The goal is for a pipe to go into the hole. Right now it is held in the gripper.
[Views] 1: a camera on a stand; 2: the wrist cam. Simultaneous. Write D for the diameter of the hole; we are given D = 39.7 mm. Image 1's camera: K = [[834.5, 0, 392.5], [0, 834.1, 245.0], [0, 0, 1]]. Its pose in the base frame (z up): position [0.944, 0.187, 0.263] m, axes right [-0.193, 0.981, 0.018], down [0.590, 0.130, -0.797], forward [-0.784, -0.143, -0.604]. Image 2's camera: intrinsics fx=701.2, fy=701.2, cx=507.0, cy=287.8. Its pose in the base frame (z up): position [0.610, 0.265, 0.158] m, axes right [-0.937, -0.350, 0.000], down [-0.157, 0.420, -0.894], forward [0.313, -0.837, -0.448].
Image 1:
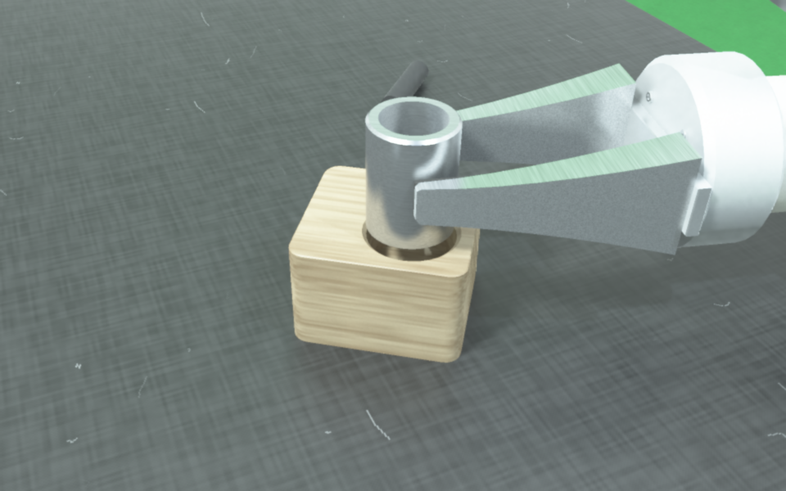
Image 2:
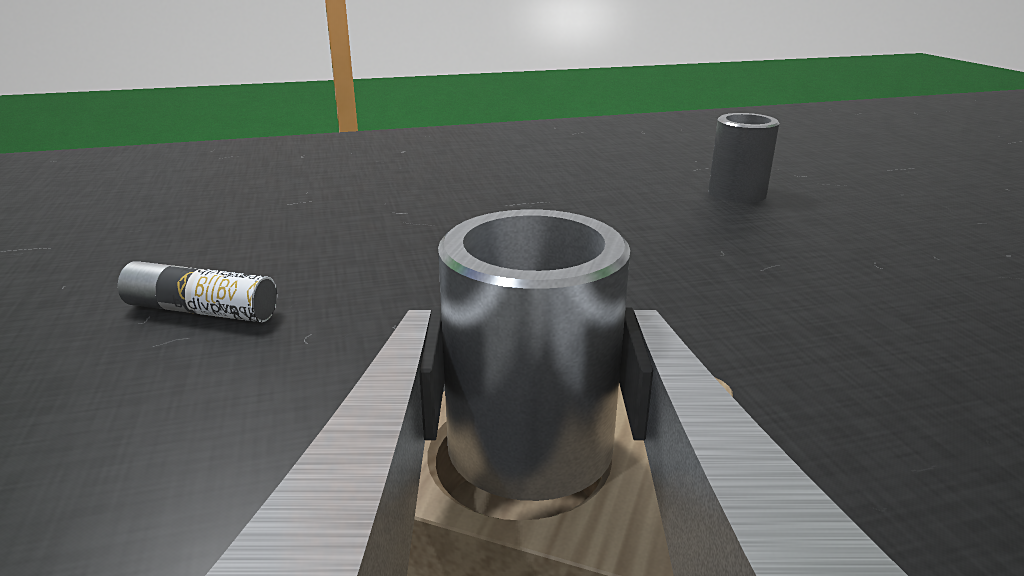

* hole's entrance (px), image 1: (411, 230)
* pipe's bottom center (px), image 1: (410, 222)
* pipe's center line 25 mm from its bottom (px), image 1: (411, 173)
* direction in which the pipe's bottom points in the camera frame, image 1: [-0.02, 0.80, 0.60]
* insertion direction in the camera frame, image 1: [-0.02, 0.80, 0.60]
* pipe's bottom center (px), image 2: (530, 441)
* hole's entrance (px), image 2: (519, 452)
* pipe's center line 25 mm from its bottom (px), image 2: (531, 350)
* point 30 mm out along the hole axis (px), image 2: (520, 342)
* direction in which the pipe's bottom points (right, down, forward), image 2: [0.00, 0.89, 0.45]
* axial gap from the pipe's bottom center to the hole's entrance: 2.8 mm
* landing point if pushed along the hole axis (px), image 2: (530, 451)
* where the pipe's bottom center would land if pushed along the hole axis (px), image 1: (409, 227)
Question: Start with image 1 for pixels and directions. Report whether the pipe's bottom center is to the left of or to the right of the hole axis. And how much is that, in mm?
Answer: 0.8 mm left
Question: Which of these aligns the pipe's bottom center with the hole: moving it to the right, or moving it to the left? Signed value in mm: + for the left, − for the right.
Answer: -0.8
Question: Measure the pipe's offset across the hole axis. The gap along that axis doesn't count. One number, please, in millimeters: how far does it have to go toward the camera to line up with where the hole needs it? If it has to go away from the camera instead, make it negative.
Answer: +2.4 mm
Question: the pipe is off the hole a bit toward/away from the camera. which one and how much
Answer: away, 2.4 mm
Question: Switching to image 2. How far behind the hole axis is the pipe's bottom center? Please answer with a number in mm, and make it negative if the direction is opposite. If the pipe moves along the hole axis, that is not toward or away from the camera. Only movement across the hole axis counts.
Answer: +0.4
